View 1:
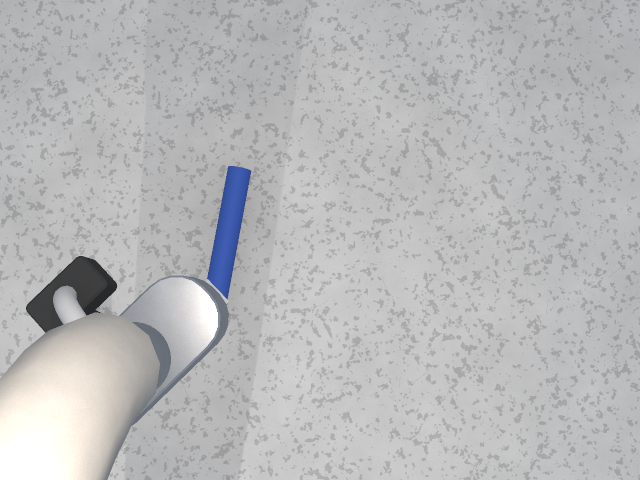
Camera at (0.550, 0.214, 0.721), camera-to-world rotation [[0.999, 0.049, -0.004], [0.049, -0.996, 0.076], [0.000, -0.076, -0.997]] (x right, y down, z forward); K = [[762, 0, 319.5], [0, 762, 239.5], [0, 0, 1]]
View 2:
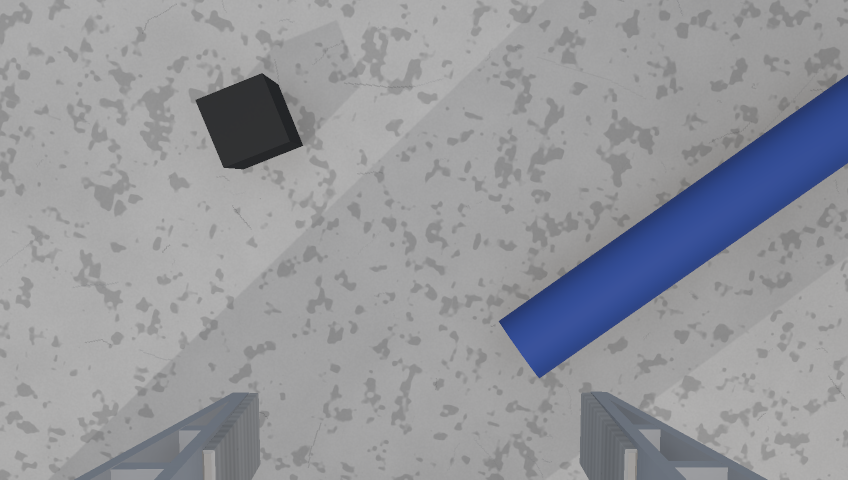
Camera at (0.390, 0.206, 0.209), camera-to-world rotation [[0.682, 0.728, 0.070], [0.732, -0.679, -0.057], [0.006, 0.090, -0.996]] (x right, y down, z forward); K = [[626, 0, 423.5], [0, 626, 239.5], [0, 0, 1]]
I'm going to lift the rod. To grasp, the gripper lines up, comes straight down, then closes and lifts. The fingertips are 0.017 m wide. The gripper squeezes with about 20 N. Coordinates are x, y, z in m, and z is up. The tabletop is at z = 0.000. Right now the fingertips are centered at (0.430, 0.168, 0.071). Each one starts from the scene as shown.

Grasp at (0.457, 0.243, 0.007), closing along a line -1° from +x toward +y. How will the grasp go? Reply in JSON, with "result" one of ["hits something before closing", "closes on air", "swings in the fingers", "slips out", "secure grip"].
{"result": "secure grip"}

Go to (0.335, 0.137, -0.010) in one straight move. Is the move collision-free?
No.

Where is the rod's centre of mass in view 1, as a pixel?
(226, 241)

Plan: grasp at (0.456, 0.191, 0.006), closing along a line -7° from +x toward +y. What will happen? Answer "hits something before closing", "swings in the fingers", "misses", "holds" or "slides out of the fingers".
holds

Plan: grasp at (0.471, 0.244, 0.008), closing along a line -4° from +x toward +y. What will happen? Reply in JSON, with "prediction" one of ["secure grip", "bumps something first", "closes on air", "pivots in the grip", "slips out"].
{"prediction": "secure grip"}
